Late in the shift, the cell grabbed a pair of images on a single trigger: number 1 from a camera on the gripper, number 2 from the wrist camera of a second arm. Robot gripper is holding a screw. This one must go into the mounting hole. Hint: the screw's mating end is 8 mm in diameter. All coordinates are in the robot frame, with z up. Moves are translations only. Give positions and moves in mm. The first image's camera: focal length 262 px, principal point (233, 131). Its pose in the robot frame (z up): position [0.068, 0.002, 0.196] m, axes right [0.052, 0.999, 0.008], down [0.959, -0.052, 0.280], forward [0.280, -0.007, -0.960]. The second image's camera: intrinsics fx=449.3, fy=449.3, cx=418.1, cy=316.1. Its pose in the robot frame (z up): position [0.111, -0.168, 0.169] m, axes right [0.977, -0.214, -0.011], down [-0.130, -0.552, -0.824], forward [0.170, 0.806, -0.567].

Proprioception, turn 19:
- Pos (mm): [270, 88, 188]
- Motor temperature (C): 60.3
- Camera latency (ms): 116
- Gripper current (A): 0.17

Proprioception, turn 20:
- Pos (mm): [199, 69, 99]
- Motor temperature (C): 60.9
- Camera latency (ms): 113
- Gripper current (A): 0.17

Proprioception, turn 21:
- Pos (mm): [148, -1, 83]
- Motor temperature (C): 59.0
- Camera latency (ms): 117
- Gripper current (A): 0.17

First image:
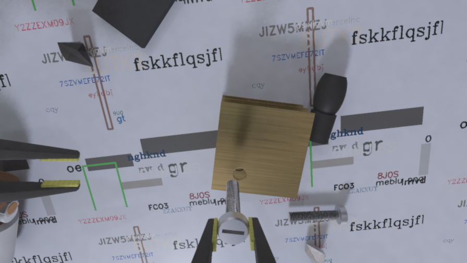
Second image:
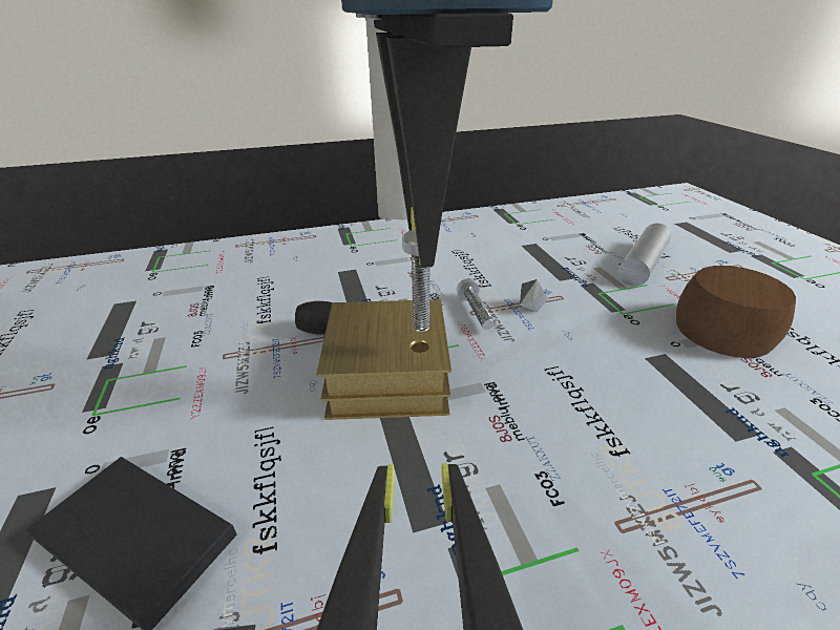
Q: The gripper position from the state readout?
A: [148, -1, 83]
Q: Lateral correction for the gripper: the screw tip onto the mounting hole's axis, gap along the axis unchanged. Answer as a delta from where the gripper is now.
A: [0, 5, 0]
